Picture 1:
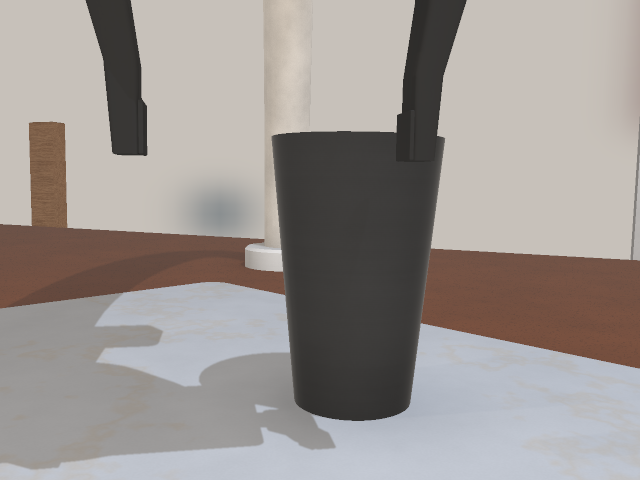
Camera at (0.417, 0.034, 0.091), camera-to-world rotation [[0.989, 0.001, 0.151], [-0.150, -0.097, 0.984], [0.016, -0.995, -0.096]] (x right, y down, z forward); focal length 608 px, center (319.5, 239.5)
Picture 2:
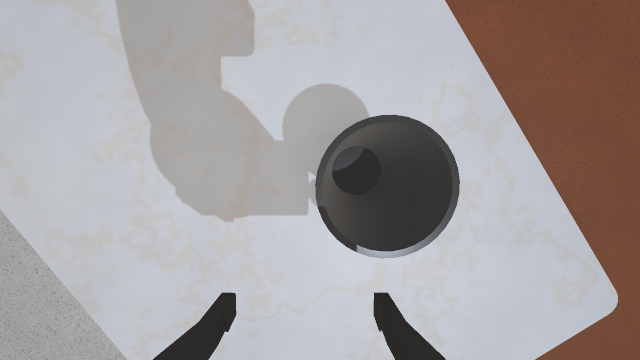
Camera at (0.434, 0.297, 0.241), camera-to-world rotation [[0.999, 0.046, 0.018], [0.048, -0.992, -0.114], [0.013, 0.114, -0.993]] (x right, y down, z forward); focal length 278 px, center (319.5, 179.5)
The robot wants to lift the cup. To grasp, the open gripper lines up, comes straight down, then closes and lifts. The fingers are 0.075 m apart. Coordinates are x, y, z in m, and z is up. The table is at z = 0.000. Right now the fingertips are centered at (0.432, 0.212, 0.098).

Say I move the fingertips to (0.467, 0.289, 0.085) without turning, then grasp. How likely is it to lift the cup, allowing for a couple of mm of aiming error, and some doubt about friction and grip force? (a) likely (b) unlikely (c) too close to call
c
